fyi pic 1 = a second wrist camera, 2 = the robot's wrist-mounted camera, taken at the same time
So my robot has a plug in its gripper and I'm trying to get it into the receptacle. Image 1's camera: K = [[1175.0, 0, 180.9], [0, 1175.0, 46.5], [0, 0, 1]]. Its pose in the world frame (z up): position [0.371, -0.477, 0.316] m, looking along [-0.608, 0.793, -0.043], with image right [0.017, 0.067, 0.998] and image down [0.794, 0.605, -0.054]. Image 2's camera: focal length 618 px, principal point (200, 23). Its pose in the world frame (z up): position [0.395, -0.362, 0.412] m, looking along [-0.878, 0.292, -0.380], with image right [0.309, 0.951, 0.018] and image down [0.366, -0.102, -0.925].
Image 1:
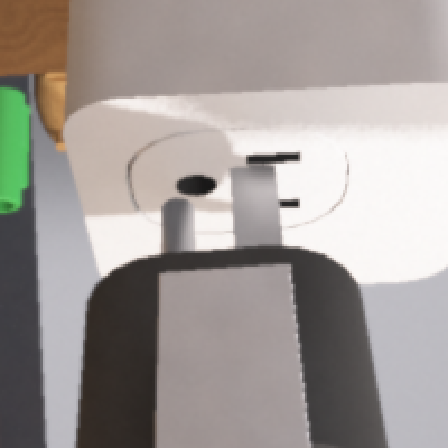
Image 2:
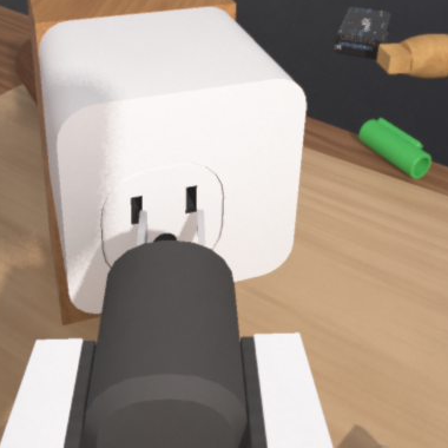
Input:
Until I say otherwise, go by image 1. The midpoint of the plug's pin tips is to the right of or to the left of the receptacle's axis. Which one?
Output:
left
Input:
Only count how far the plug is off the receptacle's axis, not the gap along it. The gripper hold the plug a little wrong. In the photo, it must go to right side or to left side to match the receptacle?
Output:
Right side
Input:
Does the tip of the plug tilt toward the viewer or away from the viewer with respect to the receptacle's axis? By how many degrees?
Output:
away, 17 deg
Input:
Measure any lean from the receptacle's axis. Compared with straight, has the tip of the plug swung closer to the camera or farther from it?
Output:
farther
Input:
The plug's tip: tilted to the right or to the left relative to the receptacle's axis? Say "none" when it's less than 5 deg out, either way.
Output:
none
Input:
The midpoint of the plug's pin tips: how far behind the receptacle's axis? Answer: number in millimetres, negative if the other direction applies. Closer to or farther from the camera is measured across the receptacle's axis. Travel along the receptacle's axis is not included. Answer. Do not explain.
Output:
1.4
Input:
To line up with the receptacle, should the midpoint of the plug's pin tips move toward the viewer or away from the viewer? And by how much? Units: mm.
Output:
toward, 1.4 mm
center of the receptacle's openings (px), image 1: (237, 183)
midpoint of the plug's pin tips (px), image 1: (219, 204)
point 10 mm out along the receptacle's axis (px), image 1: (241, 247)
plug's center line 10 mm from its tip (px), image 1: (221, 255)
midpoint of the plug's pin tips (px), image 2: (173, 238)
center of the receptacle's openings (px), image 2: (164, 223)
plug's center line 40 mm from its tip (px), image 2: (168, 403)
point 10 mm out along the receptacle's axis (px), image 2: (176, 253)
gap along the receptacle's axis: 2.4 mm
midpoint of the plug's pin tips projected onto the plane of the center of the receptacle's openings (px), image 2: (170, 231)
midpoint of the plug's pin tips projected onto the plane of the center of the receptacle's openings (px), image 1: (218, 189)
